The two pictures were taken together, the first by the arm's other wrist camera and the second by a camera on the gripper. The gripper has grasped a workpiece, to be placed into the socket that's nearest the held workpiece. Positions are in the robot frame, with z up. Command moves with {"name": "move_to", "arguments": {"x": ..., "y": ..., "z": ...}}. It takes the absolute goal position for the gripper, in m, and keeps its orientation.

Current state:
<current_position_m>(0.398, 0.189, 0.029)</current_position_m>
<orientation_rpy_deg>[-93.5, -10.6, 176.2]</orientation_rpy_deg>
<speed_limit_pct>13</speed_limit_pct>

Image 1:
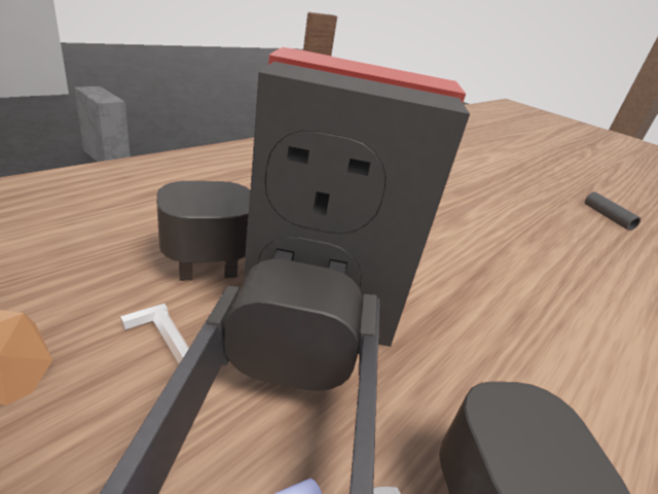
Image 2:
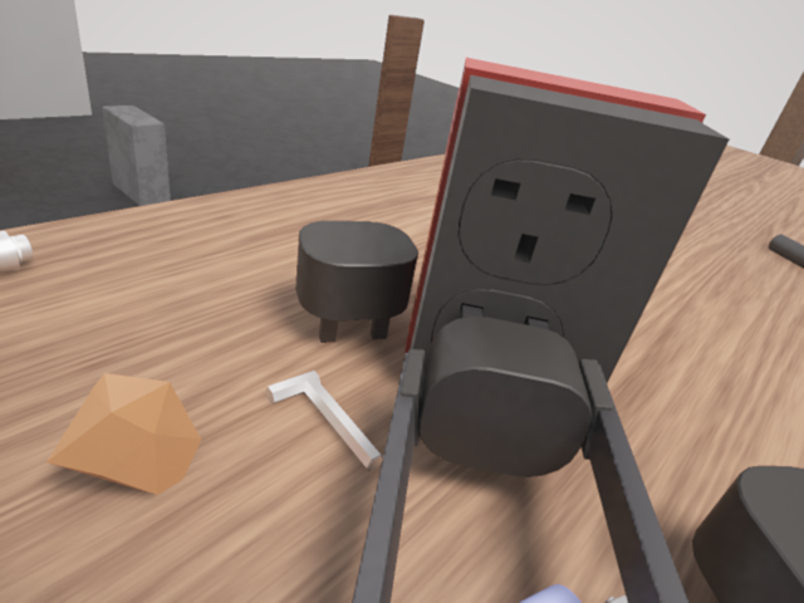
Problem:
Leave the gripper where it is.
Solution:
{"name": "move_to", "arguments": {"x": 0.398, "y": 0.189, "z": 0.029}}
